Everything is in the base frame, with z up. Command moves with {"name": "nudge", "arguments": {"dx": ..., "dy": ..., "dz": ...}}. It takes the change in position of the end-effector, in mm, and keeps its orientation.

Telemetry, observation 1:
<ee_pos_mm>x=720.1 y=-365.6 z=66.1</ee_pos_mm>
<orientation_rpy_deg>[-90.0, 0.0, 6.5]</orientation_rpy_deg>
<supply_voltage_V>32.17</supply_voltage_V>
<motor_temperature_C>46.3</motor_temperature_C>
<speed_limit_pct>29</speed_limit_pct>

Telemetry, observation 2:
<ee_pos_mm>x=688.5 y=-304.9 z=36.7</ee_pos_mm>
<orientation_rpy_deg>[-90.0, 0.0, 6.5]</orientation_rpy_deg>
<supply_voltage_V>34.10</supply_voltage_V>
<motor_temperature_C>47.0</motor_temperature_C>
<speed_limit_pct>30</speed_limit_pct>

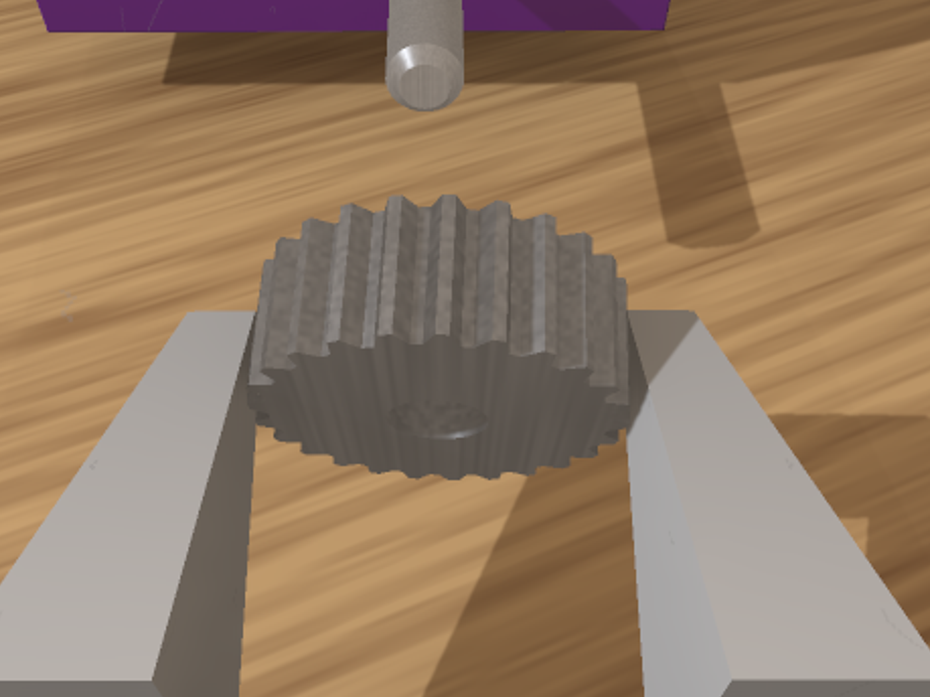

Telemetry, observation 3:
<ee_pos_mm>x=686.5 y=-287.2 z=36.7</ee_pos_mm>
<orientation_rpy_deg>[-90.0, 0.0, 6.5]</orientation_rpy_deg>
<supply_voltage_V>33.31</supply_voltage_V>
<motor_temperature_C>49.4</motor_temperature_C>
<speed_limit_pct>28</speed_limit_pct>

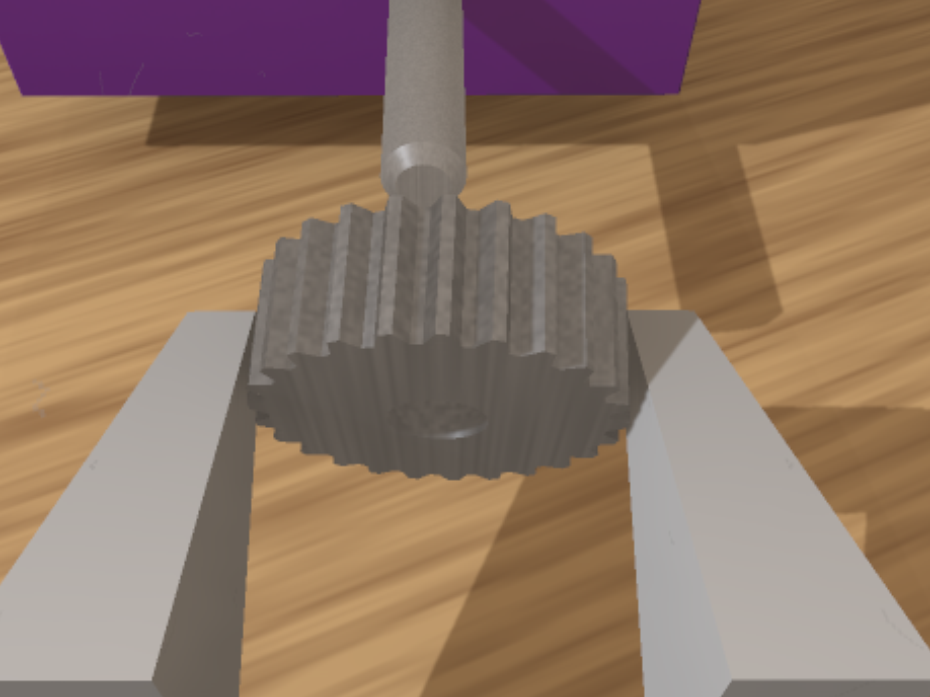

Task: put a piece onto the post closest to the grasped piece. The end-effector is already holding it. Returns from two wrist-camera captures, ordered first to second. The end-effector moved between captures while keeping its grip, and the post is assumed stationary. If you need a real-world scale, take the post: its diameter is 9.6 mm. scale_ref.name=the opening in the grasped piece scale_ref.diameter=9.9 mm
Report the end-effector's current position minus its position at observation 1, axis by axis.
x=-33.6 y=78.4 z=-29.4
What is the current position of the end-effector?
x=686.5 y=-287.2 z=36.7
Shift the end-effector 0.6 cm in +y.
{"name": "nudge", "arguments": {"dx": 0.0, "dy": 6.0, "dz": 0.0}}
